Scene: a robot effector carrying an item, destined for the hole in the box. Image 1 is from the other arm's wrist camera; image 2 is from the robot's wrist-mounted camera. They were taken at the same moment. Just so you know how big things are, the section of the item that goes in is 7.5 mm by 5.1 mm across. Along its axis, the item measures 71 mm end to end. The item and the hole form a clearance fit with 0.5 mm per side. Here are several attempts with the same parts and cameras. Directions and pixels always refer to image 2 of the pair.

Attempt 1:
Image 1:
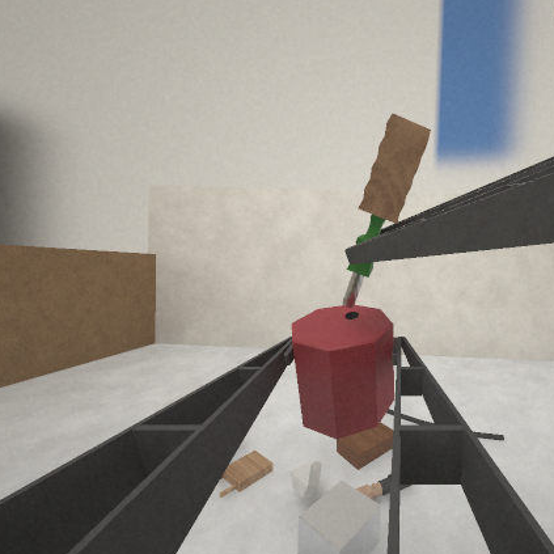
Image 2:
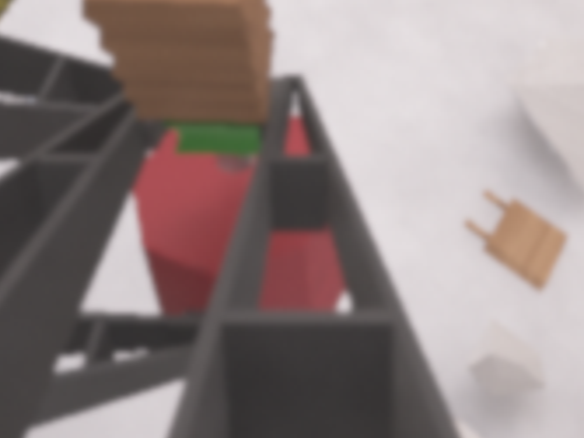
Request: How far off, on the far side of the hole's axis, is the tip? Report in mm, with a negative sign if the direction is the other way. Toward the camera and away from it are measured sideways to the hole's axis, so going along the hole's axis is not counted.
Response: 1.6
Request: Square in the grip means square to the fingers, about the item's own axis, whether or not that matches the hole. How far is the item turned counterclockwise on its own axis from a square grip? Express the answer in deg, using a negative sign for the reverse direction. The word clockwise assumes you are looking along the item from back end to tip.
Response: -1
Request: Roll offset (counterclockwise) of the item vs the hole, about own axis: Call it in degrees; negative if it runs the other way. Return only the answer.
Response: 0

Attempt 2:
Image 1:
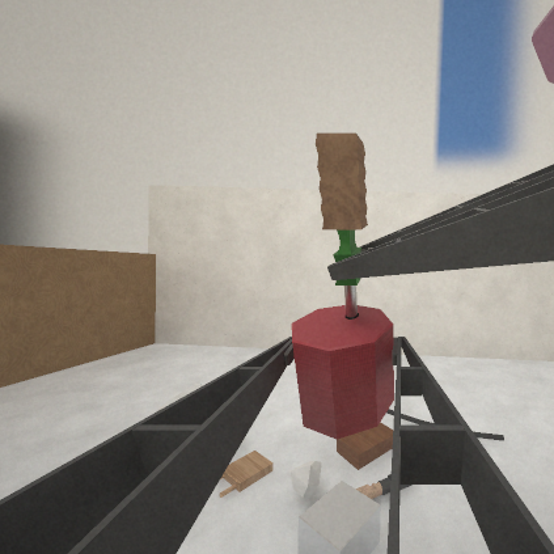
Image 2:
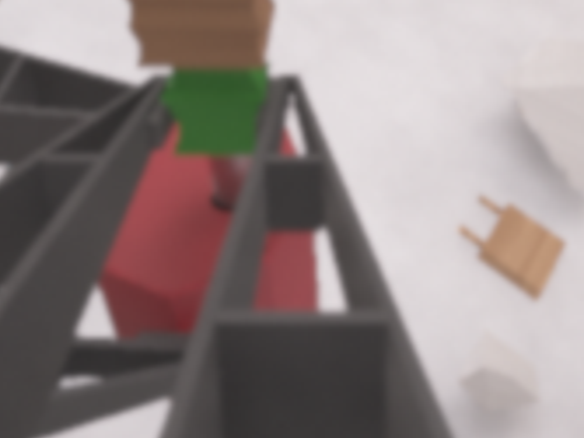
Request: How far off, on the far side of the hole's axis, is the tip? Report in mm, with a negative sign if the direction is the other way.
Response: 0.0
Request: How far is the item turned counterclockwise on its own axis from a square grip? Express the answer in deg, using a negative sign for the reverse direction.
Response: 0
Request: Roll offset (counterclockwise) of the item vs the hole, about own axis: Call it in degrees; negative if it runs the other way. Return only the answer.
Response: 0

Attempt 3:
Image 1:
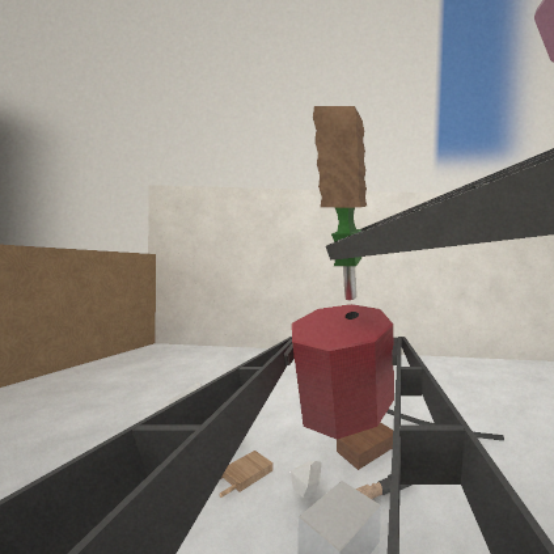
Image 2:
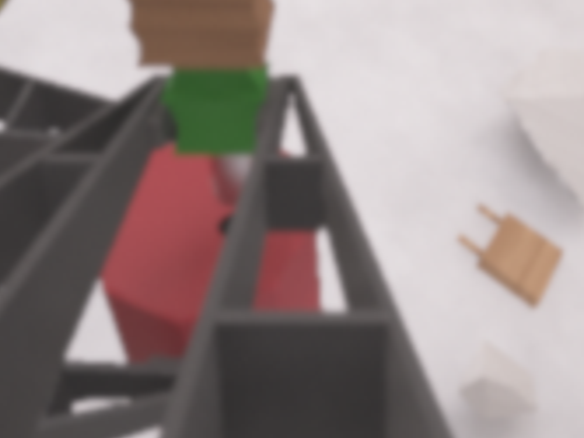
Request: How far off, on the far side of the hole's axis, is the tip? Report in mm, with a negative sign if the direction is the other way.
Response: 0.0
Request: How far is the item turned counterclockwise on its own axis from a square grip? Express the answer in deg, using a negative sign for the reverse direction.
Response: 0
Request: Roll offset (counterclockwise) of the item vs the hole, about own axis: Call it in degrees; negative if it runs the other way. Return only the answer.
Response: 0

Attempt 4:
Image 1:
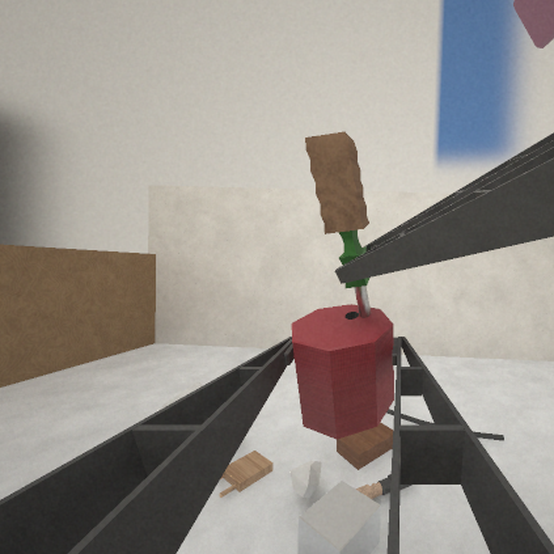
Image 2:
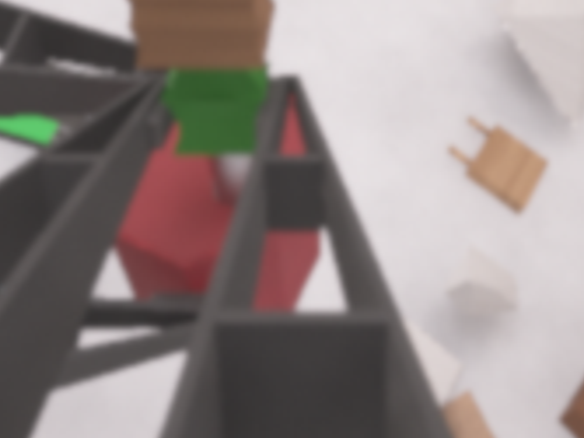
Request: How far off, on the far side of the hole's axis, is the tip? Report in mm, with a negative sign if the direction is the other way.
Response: -5.8
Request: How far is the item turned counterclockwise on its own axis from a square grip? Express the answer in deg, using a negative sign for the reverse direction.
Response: 0
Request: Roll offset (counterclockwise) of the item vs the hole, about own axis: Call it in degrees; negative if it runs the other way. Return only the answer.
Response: 0
